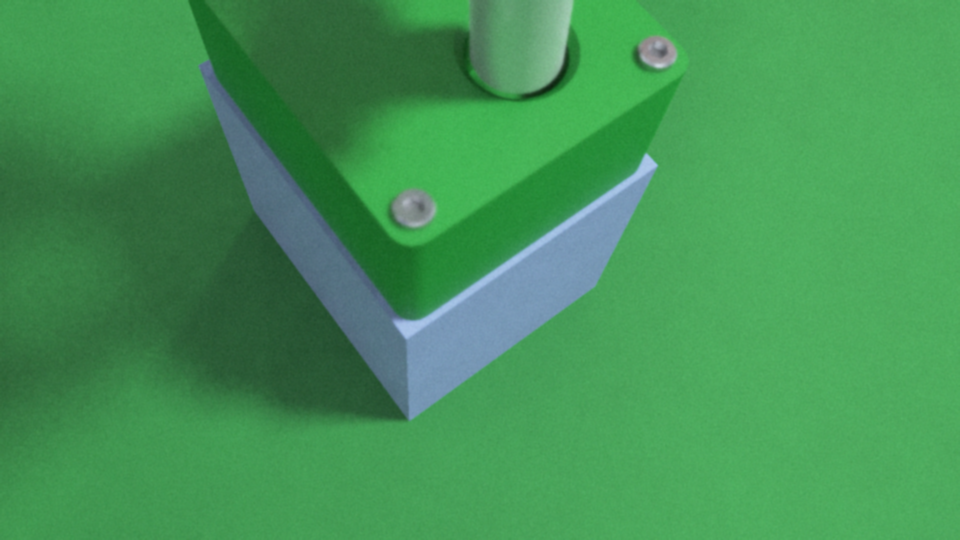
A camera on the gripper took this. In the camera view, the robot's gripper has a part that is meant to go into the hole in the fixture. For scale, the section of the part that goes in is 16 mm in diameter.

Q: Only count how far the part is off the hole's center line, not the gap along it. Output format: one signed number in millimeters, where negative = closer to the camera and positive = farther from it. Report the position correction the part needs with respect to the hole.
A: 3

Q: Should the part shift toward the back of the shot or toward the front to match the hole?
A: Toward the back

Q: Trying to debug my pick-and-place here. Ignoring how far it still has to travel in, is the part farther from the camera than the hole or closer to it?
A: Closer

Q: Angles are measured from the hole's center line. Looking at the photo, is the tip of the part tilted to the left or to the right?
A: To the right.

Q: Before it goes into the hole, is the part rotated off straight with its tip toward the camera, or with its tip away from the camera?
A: It's rotated with its tip away from the camera.

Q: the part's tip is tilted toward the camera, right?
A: no

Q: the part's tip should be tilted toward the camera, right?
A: yes
